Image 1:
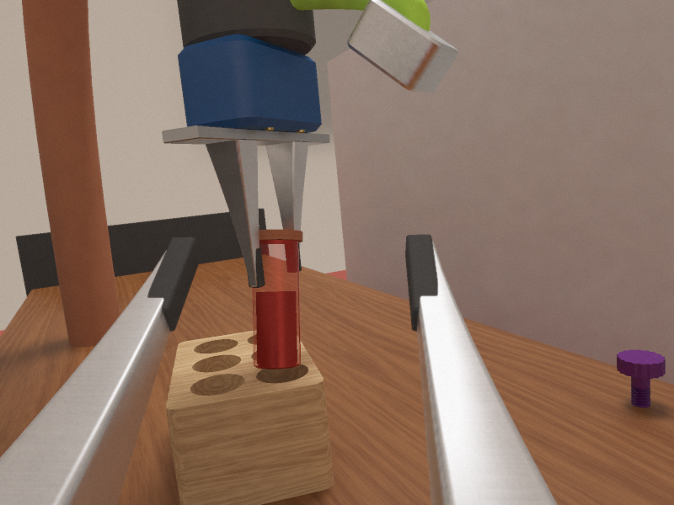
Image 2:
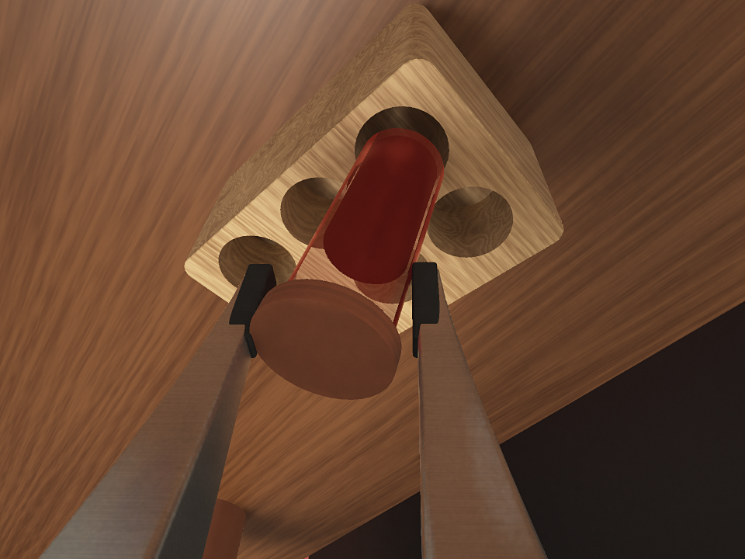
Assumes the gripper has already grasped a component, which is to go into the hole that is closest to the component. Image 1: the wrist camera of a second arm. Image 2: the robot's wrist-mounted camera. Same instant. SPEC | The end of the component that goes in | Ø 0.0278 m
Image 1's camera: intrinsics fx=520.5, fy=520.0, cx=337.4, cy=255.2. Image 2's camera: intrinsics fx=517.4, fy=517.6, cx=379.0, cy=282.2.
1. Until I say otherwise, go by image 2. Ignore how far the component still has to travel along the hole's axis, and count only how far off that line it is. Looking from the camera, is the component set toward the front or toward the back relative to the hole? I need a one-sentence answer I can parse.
It is set toward the back.
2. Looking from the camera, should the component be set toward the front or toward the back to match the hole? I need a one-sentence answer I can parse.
It should be set toward the front.
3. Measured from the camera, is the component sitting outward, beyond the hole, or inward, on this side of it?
Outward
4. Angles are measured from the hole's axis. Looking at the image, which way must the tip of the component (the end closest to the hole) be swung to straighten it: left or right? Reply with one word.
left
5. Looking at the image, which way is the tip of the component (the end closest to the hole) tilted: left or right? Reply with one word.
right
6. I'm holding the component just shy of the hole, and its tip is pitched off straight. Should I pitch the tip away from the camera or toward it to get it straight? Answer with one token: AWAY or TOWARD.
AWAY
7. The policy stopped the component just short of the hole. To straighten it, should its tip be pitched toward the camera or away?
Its tip should be pitched away from the camera.
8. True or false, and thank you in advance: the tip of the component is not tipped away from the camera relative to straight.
True
